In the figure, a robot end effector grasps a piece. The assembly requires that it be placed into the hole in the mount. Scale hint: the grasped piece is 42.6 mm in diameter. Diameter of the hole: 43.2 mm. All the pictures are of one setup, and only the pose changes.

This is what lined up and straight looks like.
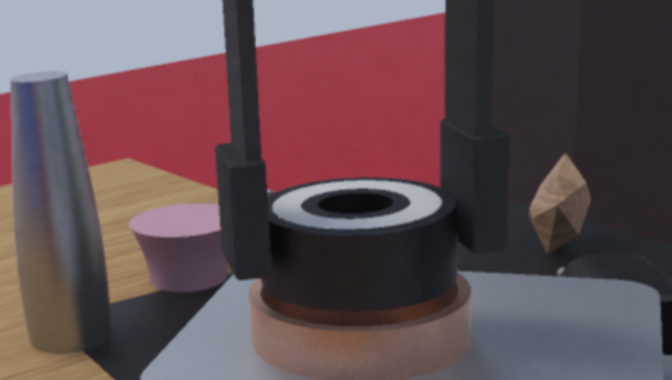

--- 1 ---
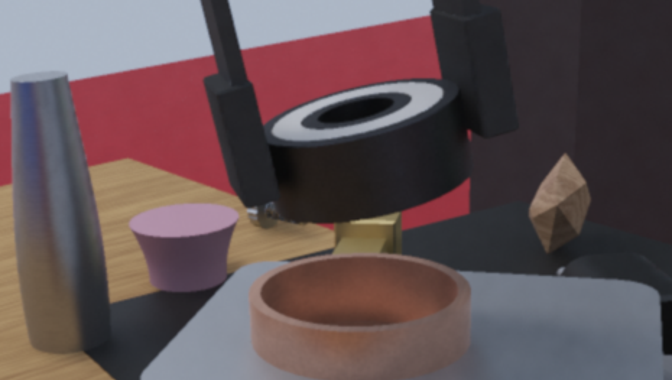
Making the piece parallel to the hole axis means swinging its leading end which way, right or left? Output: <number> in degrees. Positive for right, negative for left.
-10.1
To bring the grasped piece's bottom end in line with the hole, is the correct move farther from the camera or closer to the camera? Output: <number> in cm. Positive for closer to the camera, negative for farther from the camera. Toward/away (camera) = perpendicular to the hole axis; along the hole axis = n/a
0.09
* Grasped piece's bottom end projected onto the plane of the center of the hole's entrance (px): (372, 287)
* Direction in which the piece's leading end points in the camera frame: [0.28, 0.90, 0.33]

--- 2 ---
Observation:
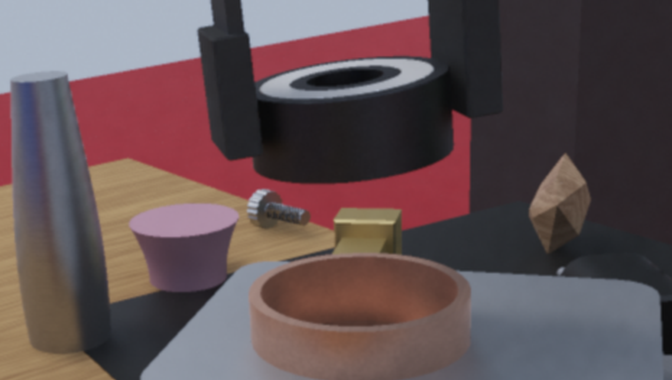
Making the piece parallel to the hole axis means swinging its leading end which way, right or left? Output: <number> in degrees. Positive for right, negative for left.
-3.4
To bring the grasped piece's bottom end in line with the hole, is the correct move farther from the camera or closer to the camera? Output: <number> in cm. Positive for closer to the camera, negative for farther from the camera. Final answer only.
0.28
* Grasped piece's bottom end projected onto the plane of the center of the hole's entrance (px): (354, 284)
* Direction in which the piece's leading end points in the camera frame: [0.16, 0.93, 0.33]

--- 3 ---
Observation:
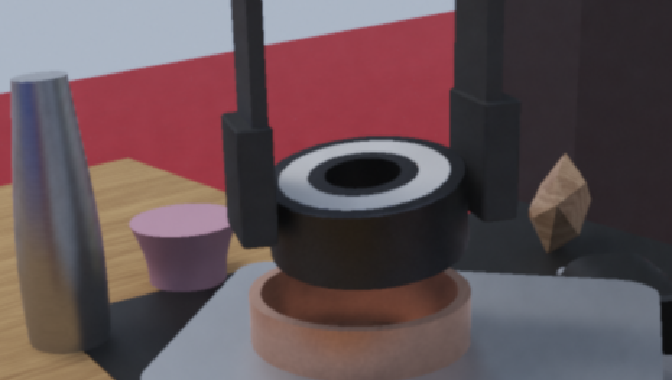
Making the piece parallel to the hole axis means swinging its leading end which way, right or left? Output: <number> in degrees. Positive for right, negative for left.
-2.6
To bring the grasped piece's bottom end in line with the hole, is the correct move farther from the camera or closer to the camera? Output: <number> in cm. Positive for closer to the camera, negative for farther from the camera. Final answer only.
0.16
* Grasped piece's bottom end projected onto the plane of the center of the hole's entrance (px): (368, 286)
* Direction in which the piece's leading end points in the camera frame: [0.18, 0.87, 0.45]

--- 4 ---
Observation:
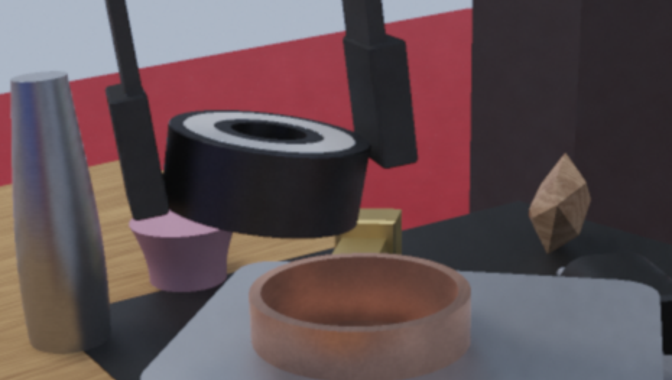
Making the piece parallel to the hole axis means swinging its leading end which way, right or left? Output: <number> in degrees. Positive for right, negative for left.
10.6
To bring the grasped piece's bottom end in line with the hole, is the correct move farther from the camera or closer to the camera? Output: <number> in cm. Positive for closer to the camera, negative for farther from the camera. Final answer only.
-0.56
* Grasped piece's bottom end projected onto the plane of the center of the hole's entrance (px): (263, 300)
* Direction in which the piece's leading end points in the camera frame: [-0.08, 0.94, 0.34]

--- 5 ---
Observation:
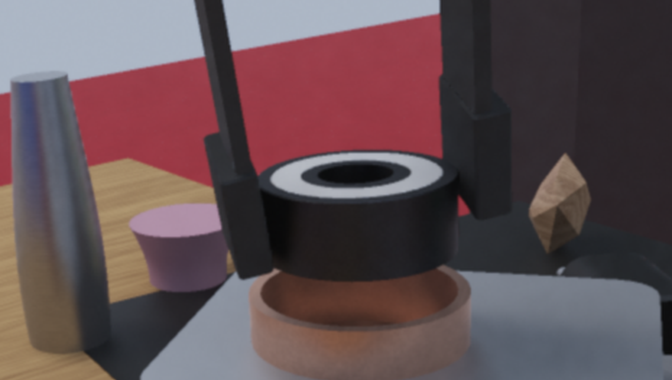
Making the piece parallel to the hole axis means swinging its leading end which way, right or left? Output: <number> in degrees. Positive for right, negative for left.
0.1
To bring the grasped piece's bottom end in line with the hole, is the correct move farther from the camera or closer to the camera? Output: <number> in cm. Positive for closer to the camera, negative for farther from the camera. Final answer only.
-0.01
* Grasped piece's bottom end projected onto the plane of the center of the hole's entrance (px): (357, 288)
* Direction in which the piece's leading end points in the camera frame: [0.10, 0.94, 0.33]

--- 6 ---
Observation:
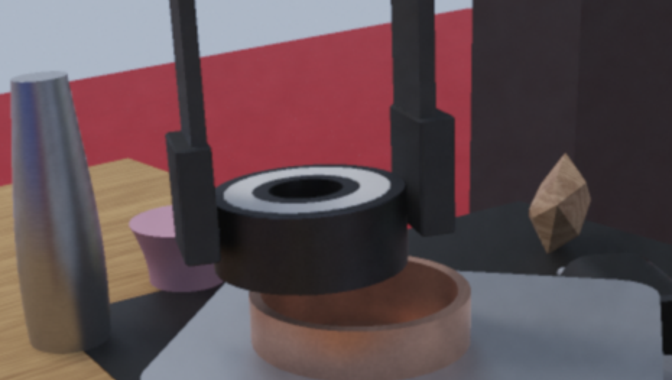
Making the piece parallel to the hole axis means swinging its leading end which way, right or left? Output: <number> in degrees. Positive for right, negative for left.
-0.9
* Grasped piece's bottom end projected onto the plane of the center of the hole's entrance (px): (310, 290)
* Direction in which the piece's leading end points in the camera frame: [0.12, 0.94, 0.32]

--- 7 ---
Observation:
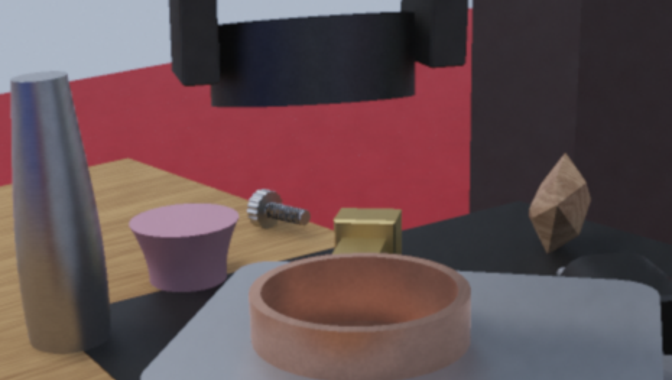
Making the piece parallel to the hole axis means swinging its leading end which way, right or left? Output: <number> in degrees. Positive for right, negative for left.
0.6
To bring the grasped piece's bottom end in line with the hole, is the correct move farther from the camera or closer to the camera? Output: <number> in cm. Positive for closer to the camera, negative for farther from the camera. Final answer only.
0.07
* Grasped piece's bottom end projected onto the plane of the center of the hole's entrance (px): (317, 288)
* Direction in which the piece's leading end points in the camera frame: [0.06, 0.98, 0.19]
